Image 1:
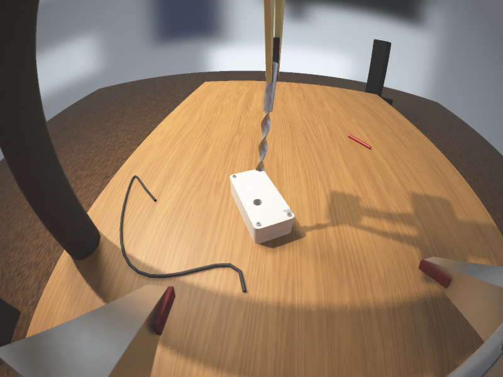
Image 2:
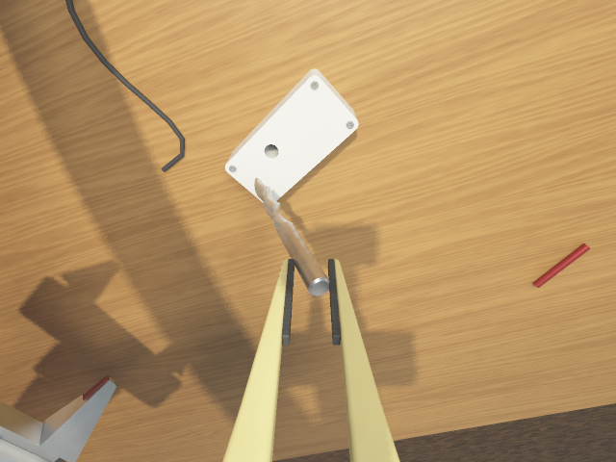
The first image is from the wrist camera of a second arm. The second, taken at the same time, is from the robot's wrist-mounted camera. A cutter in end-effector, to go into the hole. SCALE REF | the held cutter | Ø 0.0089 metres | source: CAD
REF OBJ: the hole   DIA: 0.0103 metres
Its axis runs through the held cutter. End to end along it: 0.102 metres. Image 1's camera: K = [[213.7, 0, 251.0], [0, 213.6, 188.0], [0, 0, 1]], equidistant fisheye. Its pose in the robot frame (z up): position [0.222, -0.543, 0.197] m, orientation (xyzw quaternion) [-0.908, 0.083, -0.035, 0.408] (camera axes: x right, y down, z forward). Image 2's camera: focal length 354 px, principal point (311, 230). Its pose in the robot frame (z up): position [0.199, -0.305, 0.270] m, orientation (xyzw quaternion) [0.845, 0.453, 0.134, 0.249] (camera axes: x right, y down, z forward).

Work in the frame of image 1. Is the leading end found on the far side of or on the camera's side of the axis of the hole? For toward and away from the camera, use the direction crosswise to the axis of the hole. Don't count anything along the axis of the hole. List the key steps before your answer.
Image 1: leading end at (259, 170), hole at (257, 202)
Image 2: leading end at (259, 183), hole at (271, 151)
Let g be the gap along the axis, d the offset away from image 1's camera, and s the offset to the right in image 1
s ≈ 1.6 mm
In image 1 it looks 30.3 mm out along the axis: 0.7 g + 0.71 d = 30.3
In image 2 it looks 20.5 mm out along the axis: 0.36 g - 0.58 d + 0.73 s = 20.5
Solving: g = 47.3 mm, d = -4.0 mm
So: camera's side
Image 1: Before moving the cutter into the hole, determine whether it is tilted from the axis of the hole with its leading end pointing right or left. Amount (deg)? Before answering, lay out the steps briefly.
Leading end at (259, 170)
50 mm back along its center line: (266, 118)
If it were straight, that would be at (261, 122)
The difference has a component of 5.9 px right
At about 1.16 px/mm, that's 5.9 / 1.16 = 5.1 mm
Its back end leans asin(5.1 / 50) = 6° that way, so its leading end points left
So: 6° left
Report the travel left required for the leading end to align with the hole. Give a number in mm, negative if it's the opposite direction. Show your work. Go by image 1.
Leading end at (259, 170), hole at (257, 202)
Gap along the axis ≈ 47.2 mm
Pushed straight in, it lands at (258, 204)
Its miss has a component of 1.4 px right
Scale that way ≈ 0.9 px/mm
Offset = 1.4 / 0.9 = 1.6 mm
So: 1.6
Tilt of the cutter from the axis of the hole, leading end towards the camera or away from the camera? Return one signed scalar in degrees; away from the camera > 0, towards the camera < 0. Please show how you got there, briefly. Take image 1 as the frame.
If it were straight, the cutter would be seen about 53° from end-on
It's seen about 73° from end-on
Its back end leans 73 - 53 = 20° away from the camera, so its leading end points towards the camera
So: -20
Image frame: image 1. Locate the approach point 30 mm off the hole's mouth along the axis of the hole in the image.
(258, 181)
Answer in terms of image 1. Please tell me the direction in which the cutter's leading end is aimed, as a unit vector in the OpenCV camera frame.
[-0.11, 0.92, 0.38]
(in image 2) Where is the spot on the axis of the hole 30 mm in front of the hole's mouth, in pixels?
(267, 168)
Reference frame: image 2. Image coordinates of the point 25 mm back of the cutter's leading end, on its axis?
(269, 201)
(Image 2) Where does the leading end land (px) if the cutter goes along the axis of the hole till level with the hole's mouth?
(267, 155)
